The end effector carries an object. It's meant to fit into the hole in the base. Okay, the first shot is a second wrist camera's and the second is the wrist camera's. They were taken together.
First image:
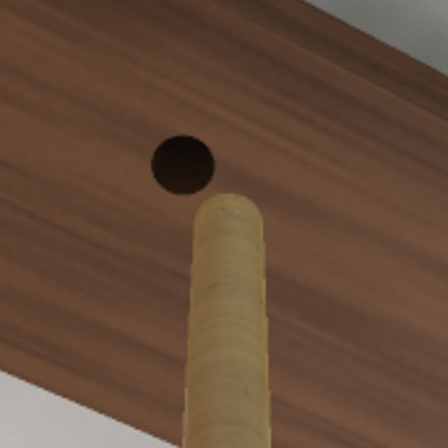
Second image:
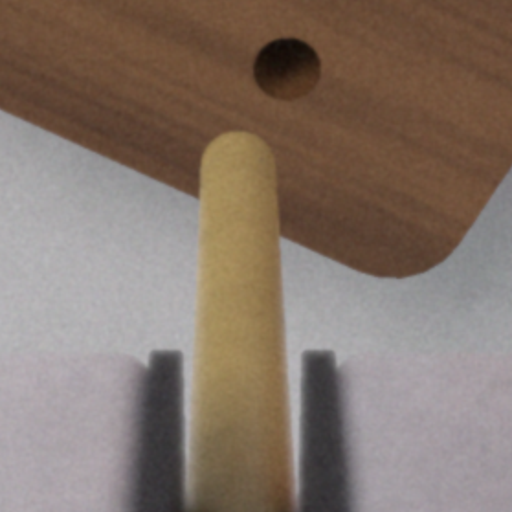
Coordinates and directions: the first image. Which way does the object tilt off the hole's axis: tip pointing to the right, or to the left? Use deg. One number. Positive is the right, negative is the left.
0
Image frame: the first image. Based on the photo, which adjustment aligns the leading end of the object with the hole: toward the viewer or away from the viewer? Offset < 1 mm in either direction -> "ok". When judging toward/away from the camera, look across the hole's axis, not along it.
Away
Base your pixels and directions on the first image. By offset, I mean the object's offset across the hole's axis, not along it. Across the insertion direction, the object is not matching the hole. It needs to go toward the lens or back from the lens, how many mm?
Back from the lens, 1.4 mm.
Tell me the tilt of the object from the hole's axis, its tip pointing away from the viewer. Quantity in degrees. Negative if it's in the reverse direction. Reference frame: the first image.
-3
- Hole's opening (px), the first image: (183, 165)
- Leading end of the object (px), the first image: (228, 225)
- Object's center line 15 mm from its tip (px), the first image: (227, 321)
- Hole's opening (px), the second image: (287, 69)
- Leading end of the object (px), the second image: (238, 165)
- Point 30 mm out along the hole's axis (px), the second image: (298, 242)
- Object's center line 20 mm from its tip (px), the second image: (239, 287)
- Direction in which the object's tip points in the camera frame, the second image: [-0.01, -0.46, 0.89]
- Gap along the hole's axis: 15.9 mm
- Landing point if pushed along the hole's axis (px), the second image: (238, 82)
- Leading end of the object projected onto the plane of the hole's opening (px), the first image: (228, 152)
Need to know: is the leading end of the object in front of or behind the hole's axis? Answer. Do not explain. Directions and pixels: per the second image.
Behind
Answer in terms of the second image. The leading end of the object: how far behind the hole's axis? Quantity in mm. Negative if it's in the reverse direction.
1.1
